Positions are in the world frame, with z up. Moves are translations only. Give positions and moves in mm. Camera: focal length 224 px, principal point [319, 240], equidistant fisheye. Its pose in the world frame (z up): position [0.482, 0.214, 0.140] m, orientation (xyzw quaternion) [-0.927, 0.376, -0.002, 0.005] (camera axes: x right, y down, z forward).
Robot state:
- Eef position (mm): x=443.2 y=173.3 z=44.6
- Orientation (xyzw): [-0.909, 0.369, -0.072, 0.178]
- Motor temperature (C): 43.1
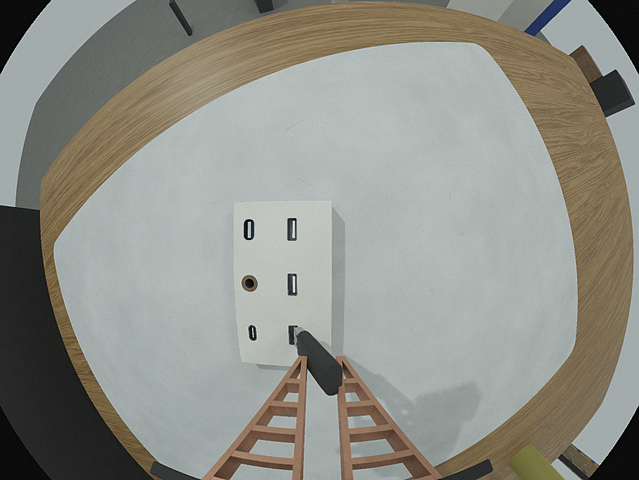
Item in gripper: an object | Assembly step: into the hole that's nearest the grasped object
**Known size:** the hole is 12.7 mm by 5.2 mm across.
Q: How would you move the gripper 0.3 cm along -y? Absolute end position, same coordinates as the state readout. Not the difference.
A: x=443.2 y=170.3 z=44.6
